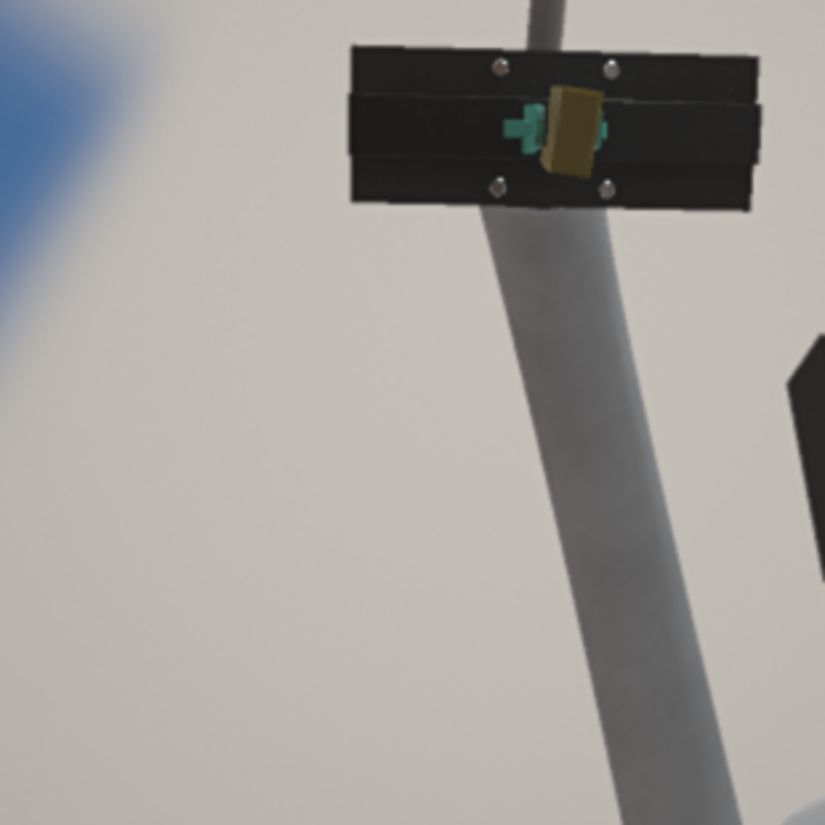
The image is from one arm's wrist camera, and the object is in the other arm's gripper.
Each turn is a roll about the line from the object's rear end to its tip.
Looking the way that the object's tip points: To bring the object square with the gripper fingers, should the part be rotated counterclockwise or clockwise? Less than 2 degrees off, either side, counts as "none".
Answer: Clockwise
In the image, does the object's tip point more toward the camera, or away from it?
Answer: Toward
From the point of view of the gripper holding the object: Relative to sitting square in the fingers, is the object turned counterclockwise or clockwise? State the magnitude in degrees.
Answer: Counterclockwise, 7 degrees
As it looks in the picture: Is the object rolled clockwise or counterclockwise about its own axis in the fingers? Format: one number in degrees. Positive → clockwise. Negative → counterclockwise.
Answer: 7
